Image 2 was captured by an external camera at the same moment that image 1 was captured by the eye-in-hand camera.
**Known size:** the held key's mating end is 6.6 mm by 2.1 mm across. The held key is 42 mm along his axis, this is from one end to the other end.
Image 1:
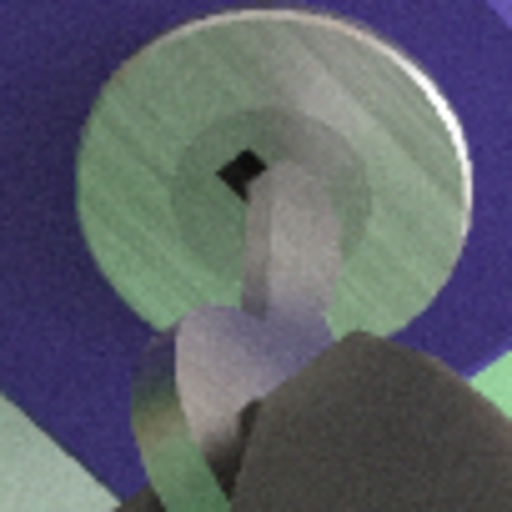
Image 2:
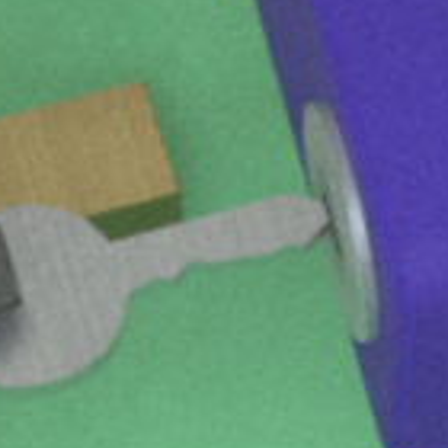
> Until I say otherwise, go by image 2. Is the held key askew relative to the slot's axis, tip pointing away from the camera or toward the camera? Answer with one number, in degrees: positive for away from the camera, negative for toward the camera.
2

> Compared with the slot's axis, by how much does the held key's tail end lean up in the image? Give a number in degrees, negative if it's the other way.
-3

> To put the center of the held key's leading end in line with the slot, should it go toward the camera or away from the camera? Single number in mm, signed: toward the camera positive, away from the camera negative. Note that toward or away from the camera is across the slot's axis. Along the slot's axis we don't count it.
-2.1

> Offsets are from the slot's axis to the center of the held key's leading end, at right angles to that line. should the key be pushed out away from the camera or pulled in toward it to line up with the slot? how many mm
pushed out away from the camera, 2.1 mm
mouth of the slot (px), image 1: (271, 199)
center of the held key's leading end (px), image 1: (299, 185)
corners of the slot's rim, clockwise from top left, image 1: (215, 172), (248, 146), (326, 225), (293, 251)
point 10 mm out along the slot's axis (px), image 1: (260, 275)
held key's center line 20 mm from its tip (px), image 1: (293, 361)
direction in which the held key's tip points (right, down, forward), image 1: [0.03, -0.57, 0.82]
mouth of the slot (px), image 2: (332, 224)
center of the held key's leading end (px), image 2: (326, 217)
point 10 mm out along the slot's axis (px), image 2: (236, 246)
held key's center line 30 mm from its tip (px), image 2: (41, 297)
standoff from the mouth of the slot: 0.7 mm
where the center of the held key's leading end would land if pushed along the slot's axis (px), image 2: (332, 215)
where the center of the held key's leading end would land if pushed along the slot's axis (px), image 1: (299, 180)

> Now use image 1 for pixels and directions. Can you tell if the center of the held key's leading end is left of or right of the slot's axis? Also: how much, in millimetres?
right, 1.6 mm

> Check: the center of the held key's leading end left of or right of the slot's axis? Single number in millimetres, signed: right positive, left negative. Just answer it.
1.6
